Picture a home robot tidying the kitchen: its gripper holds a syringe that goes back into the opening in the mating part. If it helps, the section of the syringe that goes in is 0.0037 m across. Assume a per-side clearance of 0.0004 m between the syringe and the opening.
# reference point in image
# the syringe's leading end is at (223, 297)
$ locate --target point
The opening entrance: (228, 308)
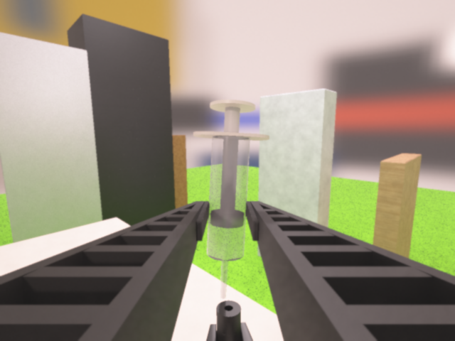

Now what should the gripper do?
Tilt the syringe's rear end 3° left and 3° to the near side, pivoting on its leading end. Move the syringe 2.9 mm right and 8.3 mm to the near side. Then guide it straight in.
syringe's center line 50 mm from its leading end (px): (227, 203)
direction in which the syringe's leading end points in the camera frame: [-0.05, 1.00, 0.04]
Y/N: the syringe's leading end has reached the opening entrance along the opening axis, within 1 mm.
yes
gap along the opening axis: 0.3 mm
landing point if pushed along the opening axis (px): (223, 297)
